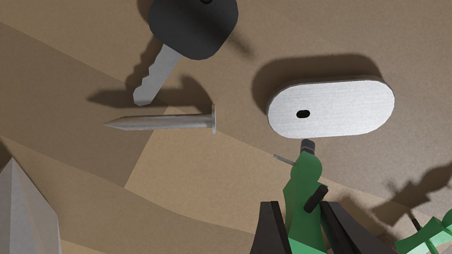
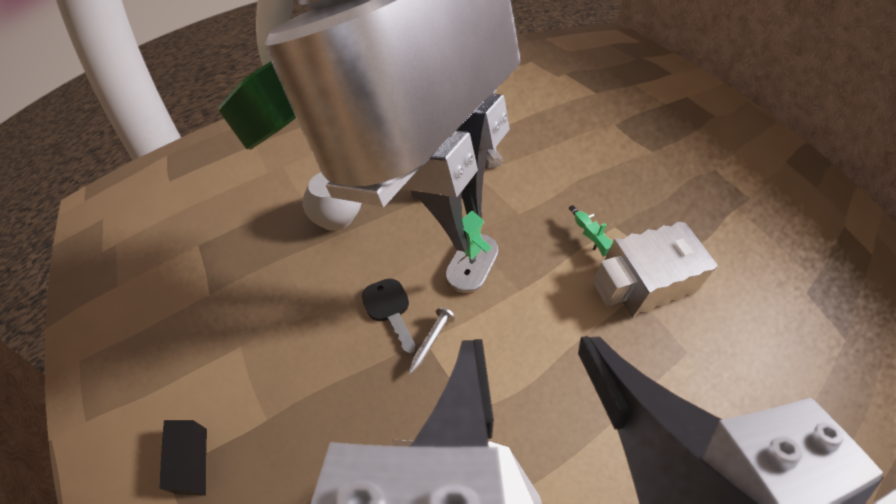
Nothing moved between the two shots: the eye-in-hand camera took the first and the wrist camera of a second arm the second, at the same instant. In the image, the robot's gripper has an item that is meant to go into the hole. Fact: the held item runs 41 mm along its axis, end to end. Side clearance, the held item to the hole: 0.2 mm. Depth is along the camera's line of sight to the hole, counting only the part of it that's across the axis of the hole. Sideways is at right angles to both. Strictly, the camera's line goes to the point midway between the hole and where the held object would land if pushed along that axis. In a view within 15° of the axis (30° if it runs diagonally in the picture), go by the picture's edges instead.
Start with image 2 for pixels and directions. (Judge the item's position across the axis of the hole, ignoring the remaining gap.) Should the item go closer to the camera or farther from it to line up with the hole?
Farther

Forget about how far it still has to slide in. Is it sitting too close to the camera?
Yes

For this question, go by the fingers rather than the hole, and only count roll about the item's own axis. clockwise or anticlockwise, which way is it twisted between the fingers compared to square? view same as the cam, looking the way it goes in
clockwise

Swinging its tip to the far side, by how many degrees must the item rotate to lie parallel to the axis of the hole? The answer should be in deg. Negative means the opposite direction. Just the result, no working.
-14.0

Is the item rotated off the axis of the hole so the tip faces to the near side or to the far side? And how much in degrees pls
Far side, 14.0°

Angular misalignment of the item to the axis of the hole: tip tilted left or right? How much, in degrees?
Right, 4.0°

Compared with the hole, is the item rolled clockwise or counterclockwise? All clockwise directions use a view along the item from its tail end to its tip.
Clockwise

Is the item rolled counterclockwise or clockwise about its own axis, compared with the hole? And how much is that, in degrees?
Clockwise, 22.8°

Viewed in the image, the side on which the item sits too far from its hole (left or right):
Right

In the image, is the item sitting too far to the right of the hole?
Yes

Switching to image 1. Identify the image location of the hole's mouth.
(303, 114)

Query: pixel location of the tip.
(308, 143)

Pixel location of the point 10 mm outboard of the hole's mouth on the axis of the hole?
(309, 130)

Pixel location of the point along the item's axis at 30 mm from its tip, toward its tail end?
(302, 216)

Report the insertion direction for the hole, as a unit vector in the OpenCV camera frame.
[-0.02, -0.56, 0.83]

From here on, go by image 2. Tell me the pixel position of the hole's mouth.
(467, 272)

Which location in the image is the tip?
(472, 260)

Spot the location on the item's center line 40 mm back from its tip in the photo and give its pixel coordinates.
(470, 223)

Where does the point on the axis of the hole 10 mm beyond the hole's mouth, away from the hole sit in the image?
(468, 261)

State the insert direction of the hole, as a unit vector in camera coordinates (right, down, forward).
[-0.02, 0.64, 0.77]

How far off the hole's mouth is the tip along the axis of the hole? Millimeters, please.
12.9 mm

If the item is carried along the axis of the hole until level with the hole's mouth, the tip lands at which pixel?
(471, 274)

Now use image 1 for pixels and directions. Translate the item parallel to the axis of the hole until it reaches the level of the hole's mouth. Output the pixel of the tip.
(300, 121)
